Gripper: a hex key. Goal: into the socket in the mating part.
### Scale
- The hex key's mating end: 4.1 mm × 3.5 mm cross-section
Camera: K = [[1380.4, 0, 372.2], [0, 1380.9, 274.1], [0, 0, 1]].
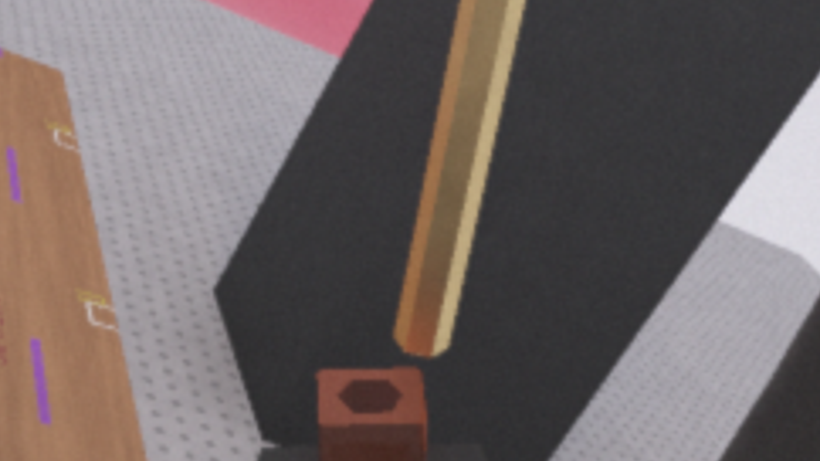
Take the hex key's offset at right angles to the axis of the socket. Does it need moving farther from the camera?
No.
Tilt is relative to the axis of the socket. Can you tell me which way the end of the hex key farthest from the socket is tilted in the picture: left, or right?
Right
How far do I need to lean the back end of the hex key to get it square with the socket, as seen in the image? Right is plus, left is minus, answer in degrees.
-9°
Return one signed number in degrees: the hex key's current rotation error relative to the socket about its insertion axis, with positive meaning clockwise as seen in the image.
11
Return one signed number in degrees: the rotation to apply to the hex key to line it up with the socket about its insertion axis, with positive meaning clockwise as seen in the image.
-11
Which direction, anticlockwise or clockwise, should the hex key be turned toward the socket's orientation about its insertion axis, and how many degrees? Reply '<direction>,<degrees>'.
anticlockwise,11
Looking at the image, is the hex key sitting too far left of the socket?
No
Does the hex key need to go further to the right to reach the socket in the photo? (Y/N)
N
